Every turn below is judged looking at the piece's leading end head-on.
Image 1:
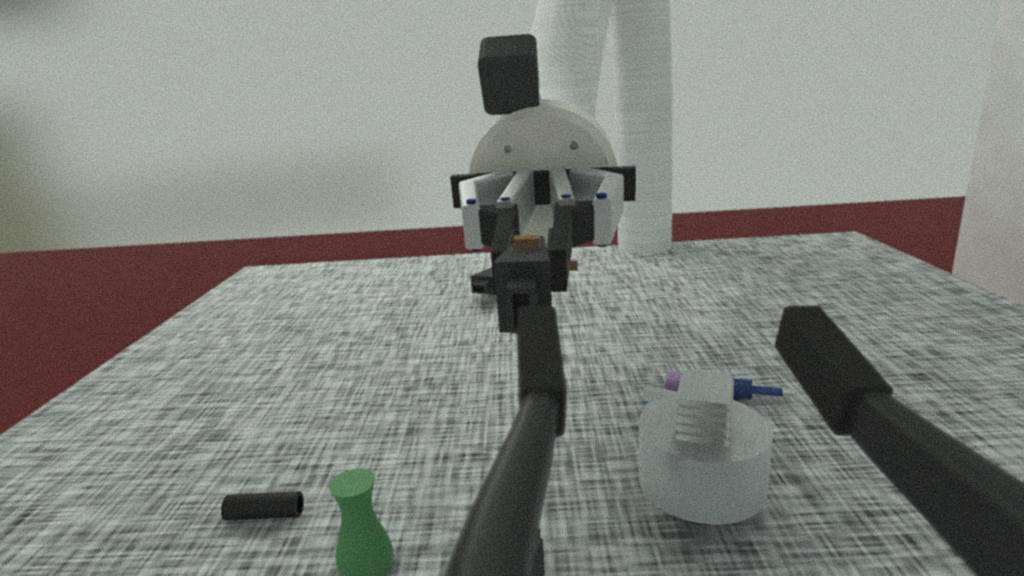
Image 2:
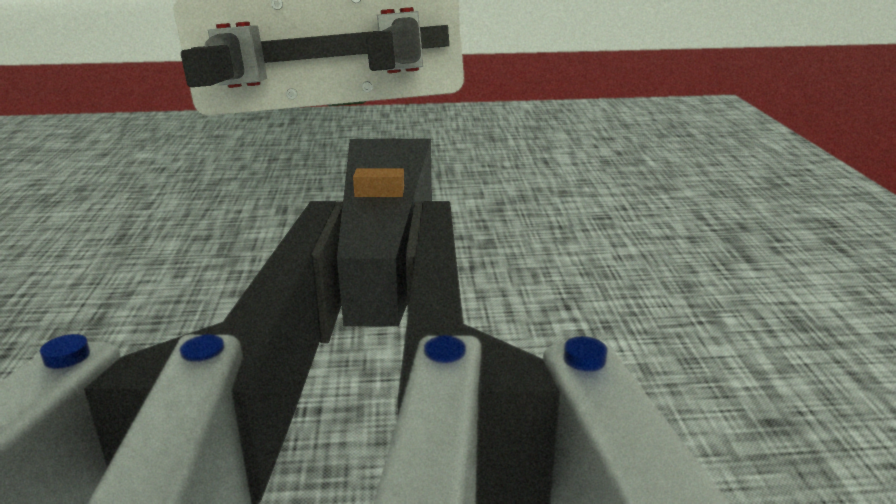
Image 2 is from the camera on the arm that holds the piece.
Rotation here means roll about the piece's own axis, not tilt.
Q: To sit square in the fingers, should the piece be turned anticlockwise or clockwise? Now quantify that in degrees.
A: 0.0°

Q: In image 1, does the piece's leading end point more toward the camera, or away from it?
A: toward
